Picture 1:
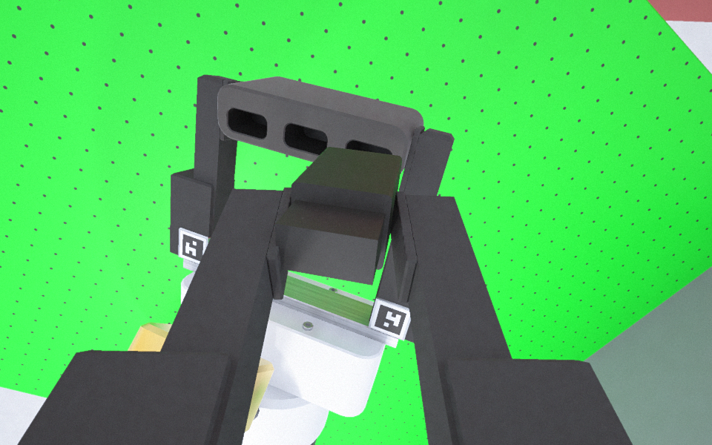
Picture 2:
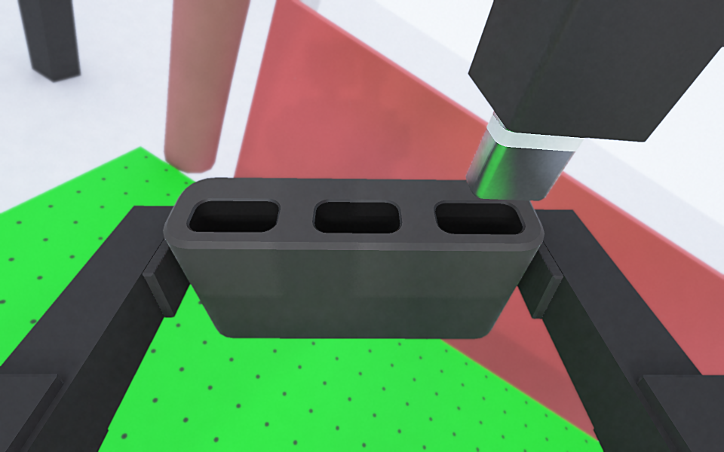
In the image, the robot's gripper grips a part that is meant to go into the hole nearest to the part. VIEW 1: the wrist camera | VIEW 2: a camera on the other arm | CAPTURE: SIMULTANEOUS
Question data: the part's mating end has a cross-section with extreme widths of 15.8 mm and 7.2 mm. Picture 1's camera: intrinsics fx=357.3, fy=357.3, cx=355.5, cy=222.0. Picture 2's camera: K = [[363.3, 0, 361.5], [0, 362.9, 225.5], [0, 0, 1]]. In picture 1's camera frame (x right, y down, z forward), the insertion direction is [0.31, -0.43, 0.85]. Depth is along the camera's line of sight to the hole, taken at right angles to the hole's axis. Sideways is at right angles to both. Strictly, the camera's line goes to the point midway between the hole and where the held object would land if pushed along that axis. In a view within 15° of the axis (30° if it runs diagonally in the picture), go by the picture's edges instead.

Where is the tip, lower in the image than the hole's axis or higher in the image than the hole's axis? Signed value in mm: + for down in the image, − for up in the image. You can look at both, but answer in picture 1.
0.4
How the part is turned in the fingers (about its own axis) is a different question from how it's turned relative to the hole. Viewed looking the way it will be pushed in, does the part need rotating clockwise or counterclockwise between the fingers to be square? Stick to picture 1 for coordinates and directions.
counterclockwise
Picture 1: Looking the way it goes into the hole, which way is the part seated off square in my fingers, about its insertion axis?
Clockwise
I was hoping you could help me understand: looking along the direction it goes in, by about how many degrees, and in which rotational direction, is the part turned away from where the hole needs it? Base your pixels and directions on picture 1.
6° counterclockwise
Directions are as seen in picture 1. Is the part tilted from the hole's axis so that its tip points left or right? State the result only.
Left
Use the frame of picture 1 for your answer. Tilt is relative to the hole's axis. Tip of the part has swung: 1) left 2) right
1
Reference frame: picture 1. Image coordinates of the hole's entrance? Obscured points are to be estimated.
(367, 156)
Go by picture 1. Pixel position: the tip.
(369, 164)
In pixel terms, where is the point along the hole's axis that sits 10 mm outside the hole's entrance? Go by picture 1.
(359, 164)
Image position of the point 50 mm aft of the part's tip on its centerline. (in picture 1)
(337, 230)
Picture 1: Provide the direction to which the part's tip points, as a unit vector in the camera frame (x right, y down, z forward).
[0.19, -0.45, 0.87]
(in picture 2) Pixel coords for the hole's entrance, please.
(478, 216)
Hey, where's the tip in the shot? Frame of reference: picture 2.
(504, 188)
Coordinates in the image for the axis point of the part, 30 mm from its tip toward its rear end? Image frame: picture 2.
(593, 25)
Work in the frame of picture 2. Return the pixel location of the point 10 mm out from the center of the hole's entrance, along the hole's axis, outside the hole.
(491, 180)
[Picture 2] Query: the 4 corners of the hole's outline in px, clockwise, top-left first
(433, 201), (513, 202), (527, 233), (440, 232)
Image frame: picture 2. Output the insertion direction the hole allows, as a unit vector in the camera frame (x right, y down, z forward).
[-0.02, 0.69, 0.72]
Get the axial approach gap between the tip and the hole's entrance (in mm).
7.8 mm
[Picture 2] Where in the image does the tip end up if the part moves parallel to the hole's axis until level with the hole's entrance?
(493, 216)
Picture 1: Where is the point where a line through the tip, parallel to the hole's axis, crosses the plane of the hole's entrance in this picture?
(375, 158)
